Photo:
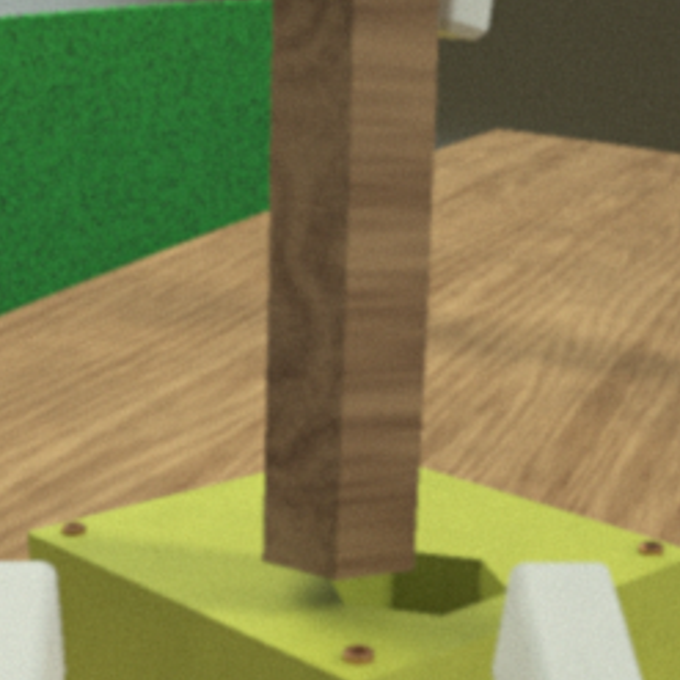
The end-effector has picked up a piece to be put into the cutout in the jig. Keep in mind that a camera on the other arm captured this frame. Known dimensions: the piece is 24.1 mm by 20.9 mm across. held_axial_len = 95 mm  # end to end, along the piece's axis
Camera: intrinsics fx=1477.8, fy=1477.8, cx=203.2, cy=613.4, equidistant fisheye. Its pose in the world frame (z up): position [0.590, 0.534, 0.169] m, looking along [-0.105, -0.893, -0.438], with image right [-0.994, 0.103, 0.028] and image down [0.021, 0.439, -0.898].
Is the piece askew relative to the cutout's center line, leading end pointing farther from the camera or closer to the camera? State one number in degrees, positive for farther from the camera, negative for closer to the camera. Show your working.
If it were straight, the piece would be seen about 70° from end-on
It's seen about 71° from end-on
Its rear end leans 71 - 70 = 1° farther from the camera, so its leading end points closer to the camera
Answer: -1
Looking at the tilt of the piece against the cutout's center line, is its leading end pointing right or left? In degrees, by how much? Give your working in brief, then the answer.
Leading end at x=340, y=551
50 mm back along its center line: x=352, y=194
If it were straight, that would be at x=339, y=194
The difference has a component of 13.3 px right
At about 7.59 px/mm, that's 13.3 / 7.59 = 1.8 mm
Its rear end leans asin(1.8 / 50) = 2° that way, so its leading end points left
Answer: 2° left
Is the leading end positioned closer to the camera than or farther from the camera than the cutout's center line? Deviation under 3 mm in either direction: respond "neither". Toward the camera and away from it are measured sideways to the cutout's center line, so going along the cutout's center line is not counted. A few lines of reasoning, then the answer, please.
Leading end at x=340, y=551, cutout at x=416, y=580
Gap along the axis ≈ 6.0 mm
Pushed straight in, it lands at x=339, y=591
Its miss has a component of 11.9 px closer to the camera
Scale that way ≈ 2.48 px/mm
Offset = 11.9 / 2.48 = 4.8 mm
Answer: Closer
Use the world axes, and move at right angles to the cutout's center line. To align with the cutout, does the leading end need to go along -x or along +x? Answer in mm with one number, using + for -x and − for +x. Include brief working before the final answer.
Move right ≈ 10.9 mm, along [-0.97, 0.22, 0.06]
Move farther from the camera ≈ 4.8 mm, along [-0.22, -0.97, -0.07]
x: 10.9 × -0.97 + 4.8 × -0.22 = -11.6 mm
Answer: 11.6
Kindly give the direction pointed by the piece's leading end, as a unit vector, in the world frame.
[-0.01, 0.08, -1.00]
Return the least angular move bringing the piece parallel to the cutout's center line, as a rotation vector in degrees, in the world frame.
[0, 2, 0]
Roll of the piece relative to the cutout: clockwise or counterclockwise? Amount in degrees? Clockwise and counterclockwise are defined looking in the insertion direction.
15° clockwise
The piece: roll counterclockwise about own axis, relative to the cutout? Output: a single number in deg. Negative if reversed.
-15
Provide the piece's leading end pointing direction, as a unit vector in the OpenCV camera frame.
[-0.01, 0.93, 0.36]
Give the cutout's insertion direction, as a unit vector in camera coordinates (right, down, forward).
[0.03, 0.93, 0.37]
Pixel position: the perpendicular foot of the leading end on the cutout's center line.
x=417, y=541
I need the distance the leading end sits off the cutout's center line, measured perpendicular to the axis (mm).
11.9
